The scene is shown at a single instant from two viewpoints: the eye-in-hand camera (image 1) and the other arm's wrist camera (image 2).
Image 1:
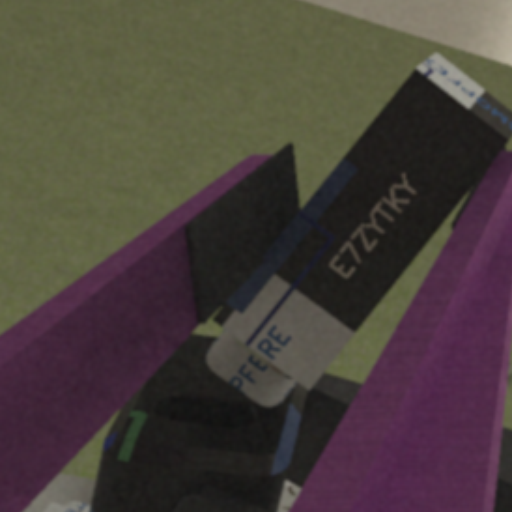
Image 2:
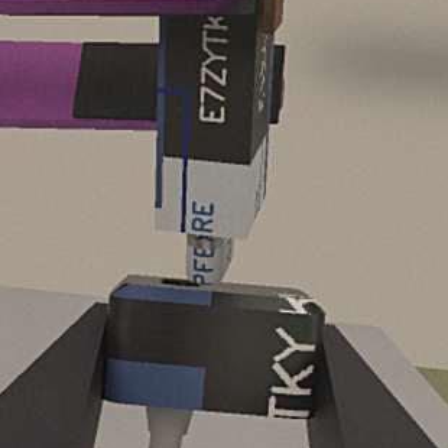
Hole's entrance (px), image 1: [205, 410]
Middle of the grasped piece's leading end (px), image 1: [243, 378]
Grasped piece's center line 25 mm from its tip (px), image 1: [352, 243]
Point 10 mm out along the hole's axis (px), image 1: [221, 343]
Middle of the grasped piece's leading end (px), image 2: [209, 266]
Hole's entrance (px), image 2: [180, 282]
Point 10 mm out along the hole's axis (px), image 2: [186, 213]
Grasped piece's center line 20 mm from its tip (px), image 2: [215, 130]
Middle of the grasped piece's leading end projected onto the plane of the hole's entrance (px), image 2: [208, 286]
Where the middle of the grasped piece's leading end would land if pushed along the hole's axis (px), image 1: [238, 397]

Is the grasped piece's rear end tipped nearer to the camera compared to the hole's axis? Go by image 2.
Yes

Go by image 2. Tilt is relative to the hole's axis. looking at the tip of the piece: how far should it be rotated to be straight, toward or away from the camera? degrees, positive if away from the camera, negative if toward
-23°

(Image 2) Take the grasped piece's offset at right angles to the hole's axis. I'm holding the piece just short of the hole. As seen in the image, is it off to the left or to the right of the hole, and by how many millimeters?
To the right, 4 mm

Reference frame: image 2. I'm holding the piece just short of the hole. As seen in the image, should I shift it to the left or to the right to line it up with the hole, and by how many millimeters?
To the left, 4 mm

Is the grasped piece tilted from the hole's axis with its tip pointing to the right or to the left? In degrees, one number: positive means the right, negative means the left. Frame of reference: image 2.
3

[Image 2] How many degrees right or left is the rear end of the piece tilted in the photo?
3° left.

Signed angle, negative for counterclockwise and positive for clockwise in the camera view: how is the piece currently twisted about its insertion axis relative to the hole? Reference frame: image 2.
13°

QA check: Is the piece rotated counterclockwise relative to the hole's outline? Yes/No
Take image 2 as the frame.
No

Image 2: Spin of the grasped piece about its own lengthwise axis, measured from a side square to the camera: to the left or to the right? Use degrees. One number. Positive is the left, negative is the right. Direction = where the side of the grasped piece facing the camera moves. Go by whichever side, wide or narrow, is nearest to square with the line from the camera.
11

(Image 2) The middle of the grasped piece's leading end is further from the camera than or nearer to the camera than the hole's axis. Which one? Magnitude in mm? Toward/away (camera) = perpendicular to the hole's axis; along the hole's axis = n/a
3 mm nearer

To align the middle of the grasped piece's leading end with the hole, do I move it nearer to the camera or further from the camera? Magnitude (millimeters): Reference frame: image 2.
3 mm further
